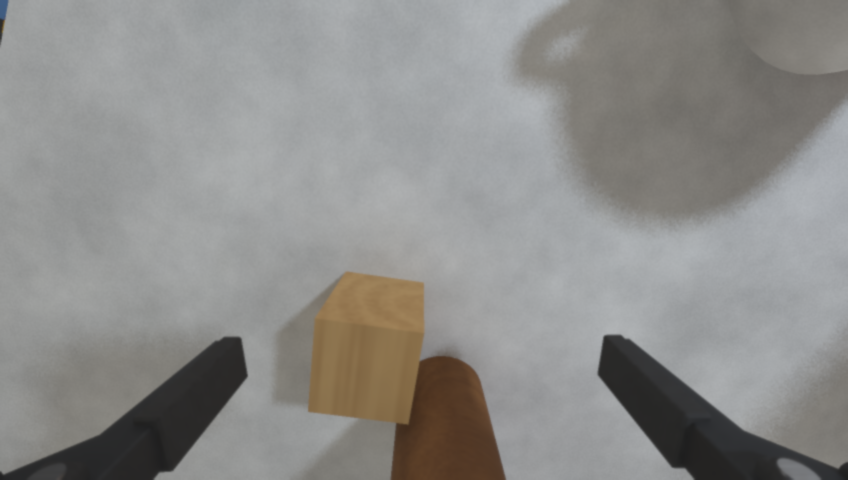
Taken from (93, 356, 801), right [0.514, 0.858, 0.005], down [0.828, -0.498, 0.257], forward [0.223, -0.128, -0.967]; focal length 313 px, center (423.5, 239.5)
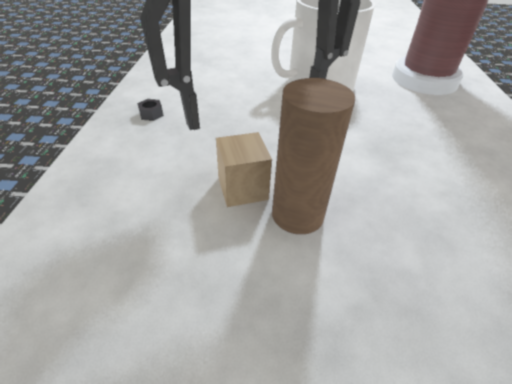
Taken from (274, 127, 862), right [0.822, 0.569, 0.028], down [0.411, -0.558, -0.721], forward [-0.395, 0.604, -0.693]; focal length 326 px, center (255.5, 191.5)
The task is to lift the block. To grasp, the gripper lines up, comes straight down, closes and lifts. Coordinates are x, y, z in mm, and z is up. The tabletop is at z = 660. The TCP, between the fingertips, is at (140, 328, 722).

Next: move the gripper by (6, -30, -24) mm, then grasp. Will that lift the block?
Yes.

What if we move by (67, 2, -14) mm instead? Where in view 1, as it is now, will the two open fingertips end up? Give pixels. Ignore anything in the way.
(384, 462) and (654, 461)

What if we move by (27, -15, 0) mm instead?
(262, 442) and (587, 440)

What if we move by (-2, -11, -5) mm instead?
(223, 358) and (555, 357)
